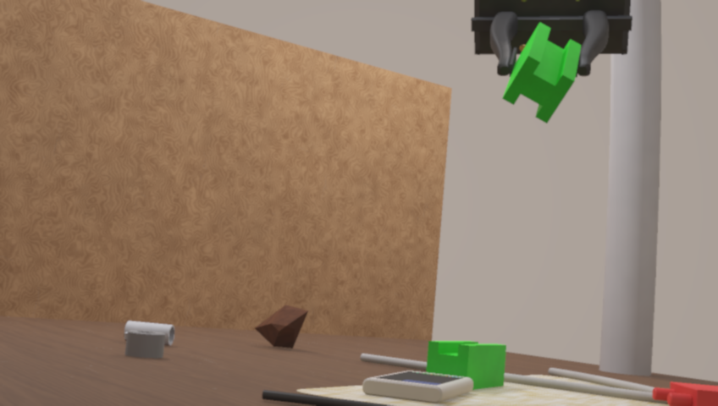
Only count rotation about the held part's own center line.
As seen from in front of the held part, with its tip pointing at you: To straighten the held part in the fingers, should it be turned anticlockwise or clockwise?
Anticlockwise

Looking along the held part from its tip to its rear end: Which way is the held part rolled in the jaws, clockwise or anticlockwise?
Clockwise

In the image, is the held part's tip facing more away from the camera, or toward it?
Toward

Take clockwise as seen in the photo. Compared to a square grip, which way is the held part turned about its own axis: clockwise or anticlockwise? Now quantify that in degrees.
Clockwise, 29.5°

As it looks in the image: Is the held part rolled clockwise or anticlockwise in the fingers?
Clockwise
